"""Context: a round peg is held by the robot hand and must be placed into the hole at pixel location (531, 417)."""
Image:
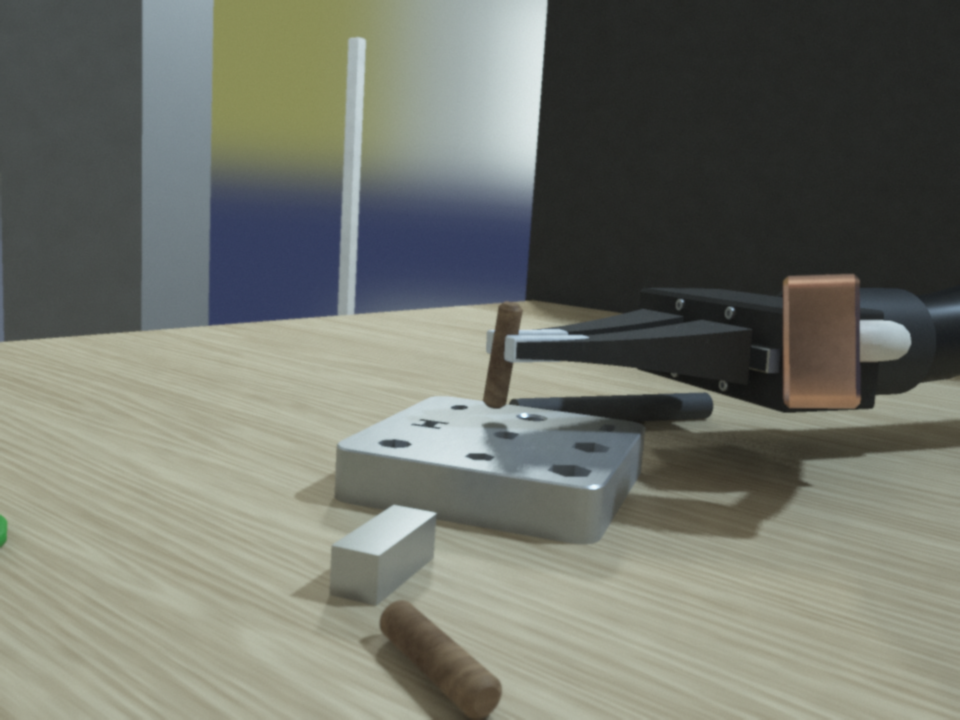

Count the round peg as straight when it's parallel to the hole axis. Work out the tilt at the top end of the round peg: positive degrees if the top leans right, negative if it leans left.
+6°
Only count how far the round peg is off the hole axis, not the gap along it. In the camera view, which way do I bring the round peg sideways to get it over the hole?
To the right
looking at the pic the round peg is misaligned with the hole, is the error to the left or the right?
to the left
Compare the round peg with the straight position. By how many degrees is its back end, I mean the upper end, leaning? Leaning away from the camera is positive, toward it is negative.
-6°
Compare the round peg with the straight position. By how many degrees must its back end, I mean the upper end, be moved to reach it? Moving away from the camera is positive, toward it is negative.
+6°
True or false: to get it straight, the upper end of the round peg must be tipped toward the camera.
False
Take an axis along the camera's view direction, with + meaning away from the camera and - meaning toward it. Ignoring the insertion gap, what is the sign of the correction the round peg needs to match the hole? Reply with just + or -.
+
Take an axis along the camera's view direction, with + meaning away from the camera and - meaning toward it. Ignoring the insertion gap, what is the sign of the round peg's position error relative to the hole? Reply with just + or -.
-
